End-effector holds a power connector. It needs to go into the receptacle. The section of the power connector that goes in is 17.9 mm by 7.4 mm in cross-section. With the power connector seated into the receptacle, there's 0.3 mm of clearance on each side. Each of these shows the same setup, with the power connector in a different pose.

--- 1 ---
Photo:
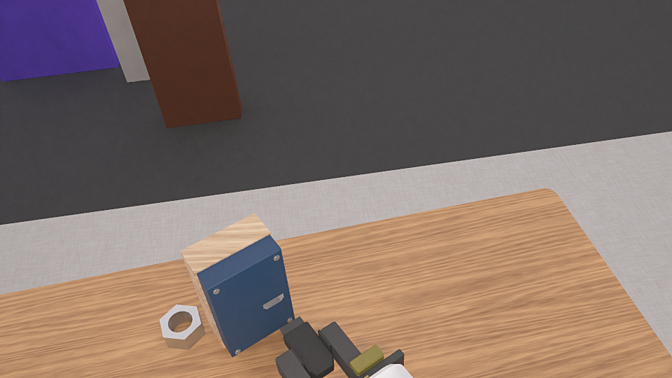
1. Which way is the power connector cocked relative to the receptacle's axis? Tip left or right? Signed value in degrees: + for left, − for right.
0
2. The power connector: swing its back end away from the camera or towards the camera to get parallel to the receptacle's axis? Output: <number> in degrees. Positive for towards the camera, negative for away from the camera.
0
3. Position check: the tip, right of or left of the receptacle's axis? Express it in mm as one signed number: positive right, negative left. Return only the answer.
0
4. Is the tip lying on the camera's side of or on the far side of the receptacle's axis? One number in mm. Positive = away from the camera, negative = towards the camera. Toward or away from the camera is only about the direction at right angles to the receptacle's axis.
0
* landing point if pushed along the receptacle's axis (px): (273, 302)
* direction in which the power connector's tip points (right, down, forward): [-0.57, -0.56, 0.61]

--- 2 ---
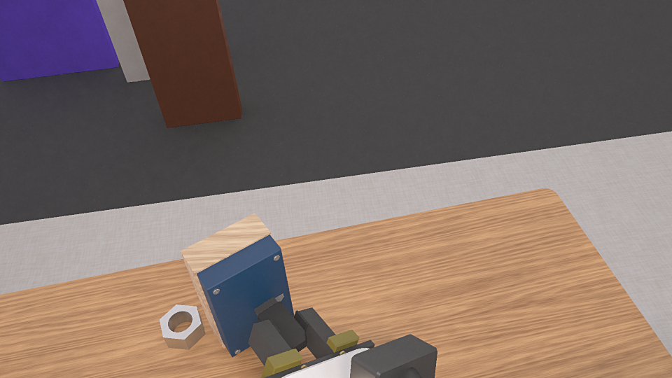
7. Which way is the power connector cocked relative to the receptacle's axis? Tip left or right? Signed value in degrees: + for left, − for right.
+2
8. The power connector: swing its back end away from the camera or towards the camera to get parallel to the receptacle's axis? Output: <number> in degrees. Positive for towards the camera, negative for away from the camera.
-2
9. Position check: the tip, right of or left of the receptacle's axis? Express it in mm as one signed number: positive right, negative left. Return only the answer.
-7
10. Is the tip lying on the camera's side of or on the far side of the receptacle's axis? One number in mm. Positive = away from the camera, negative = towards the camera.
-5
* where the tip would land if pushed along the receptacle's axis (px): (264, 305)
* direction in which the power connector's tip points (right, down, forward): [-0.58, -0.51, 0.63]

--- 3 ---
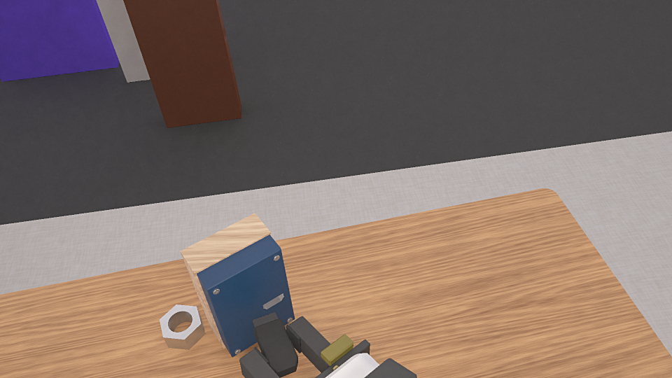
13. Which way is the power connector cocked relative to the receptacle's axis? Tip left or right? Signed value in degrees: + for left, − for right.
-10
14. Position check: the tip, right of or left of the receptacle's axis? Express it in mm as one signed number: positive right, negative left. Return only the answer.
-13
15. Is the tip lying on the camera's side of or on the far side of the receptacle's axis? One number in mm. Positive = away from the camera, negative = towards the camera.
-5
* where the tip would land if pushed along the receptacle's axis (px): (257, 309)
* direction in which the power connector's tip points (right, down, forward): [-0.41, -0.63, 0.66]
